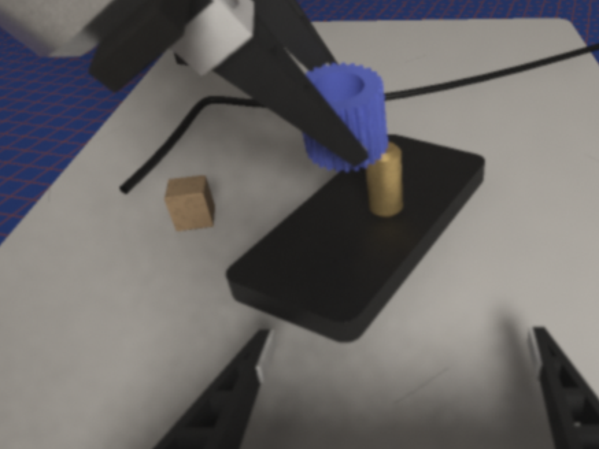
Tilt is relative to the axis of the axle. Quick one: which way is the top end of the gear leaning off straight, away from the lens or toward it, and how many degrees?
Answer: Toward the lens, 8°
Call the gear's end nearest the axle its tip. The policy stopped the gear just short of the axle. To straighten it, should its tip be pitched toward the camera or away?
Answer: Its tip should be pitched toward the camera.
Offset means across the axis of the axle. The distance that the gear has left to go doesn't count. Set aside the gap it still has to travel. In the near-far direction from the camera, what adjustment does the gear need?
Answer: Move it farther from the camera.
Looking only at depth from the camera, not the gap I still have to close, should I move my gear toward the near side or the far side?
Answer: Toward the far side.
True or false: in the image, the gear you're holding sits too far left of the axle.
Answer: True
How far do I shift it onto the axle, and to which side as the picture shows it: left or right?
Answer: 12.7 mm to the right
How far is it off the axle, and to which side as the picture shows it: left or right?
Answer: 12.7 mm to the left
